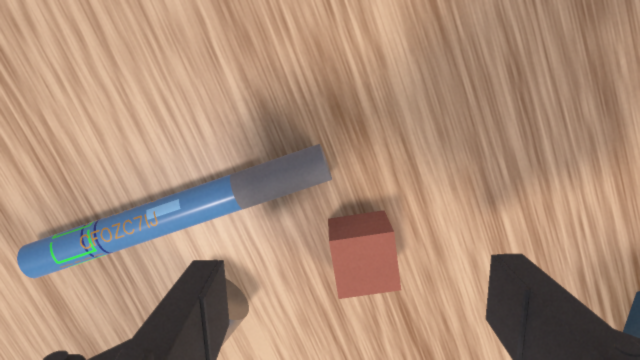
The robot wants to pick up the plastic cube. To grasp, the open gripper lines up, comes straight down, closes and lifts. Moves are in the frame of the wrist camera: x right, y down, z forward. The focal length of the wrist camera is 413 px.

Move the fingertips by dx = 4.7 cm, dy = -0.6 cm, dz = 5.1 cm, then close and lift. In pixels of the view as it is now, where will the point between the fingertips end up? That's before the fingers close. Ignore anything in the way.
(451, 245)

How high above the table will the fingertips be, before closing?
0.7 cm

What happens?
A finger hits the plastic cube on the way in.

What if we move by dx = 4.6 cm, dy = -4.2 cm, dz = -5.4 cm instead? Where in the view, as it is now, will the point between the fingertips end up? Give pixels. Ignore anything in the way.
(624, 144)

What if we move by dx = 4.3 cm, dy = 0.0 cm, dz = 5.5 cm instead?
(439, 257)

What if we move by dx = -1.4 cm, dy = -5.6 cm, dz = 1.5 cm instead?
(313, 123)

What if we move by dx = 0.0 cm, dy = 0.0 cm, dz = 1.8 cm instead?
(352, 276)

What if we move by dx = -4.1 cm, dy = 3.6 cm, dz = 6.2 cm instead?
(258, 331)

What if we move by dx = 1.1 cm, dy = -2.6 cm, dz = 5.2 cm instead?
(370, 200)
